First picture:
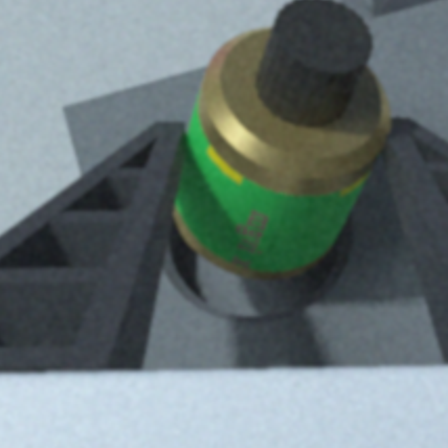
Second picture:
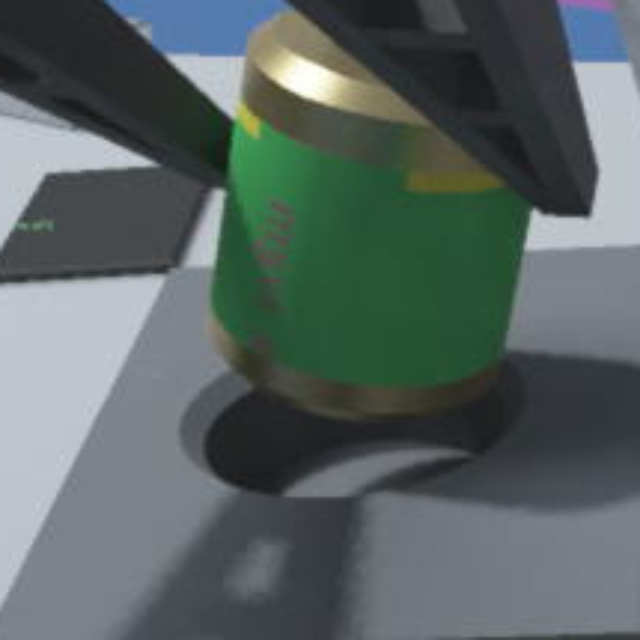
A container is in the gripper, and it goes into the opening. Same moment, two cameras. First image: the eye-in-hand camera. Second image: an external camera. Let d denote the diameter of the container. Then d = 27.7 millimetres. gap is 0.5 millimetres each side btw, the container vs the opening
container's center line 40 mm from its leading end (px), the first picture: (317, 50)
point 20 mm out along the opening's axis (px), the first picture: (251, 169)
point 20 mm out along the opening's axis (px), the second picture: (328, 214)
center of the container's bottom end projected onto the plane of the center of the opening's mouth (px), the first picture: (254, 224)

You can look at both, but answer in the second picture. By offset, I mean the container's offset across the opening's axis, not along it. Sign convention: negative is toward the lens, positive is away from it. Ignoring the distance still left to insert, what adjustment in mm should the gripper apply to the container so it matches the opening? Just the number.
-0.9
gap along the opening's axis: 4.7 mm
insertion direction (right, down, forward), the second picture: [0.08, 0.92, 0.38]

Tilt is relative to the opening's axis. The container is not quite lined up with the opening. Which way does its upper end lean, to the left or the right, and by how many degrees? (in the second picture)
To the right, 15°
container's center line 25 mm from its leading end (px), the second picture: (393, 114)
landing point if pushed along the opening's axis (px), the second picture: (357, 403)
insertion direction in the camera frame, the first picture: [0.02, 0.58, 0.82]
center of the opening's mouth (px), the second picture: (352, 408)
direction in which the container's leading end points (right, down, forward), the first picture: [-0.22, 0.64, 0.73]
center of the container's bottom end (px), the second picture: (351, 359)
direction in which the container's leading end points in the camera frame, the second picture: [-0.18, 0.91, 0.37]
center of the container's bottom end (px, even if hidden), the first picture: (253, 211)
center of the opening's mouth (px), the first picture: (254, 229)
